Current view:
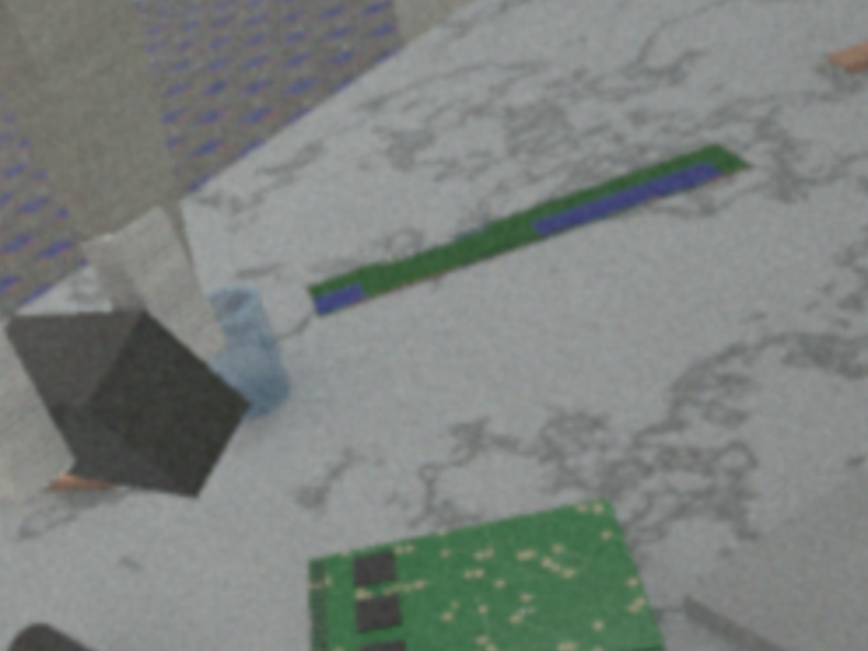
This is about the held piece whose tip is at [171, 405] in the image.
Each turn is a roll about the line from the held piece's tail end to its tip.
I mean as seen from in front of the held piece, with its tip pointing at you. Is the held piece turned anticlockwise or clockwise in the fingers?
anticlockwise
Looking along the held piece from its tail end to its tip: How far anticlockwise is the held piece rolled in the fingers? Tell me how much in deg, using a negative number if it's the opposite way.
-22
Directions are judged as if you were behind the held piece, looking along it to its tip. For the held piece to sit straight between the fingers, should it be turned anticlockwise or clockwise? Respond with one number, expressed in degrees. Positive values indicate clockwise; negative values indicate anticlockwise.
-22
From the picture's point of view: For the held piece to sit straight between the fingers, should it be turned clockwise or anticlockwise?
clockwise
